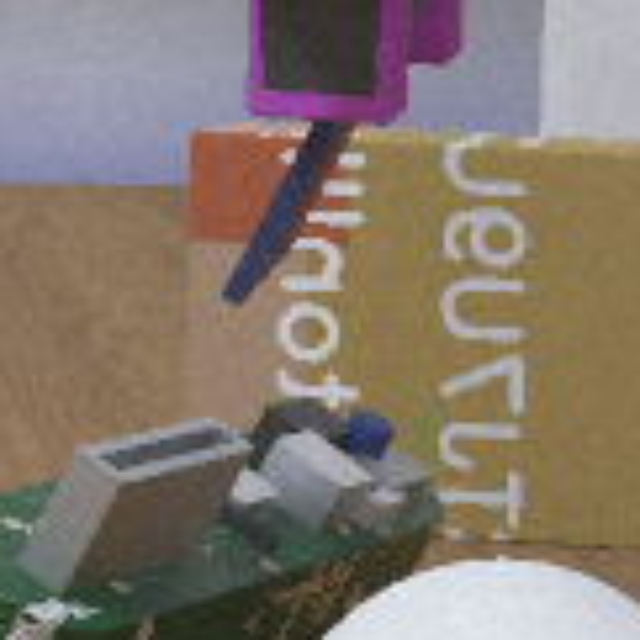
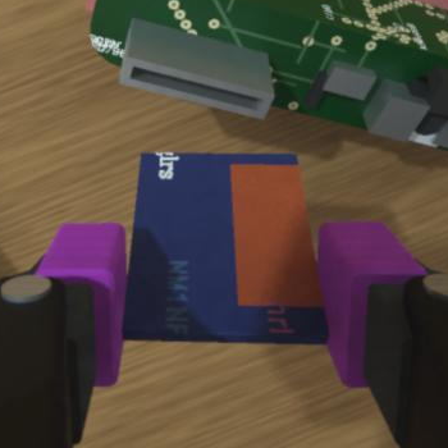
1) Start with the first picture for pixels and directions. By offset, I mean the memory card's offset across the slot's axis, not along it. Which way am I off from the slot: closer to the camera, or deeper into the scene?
Deeper into the scene.
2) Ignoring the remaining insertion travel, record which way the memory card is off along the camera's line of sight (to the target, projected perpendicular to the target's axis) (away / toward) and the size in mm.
Away, 3.4 mm
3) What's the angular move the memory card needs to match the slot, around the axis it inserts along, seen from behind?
17 degrees clockwise
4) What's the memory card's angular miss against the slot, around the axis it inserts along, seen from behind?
17 degrees counterclockwise
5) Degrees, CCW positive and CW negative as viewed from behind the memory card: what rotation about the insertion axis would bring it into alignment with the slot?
-17°
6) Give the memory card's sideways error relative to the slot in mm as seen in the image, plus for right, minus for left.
-0.7 mm
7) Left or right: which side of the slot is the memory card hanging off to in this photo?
left
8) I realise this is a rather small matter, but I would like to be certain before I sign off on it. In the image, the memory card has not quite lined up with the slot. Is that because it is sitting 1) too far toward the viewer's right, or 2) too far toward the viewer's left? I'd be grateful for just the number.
2
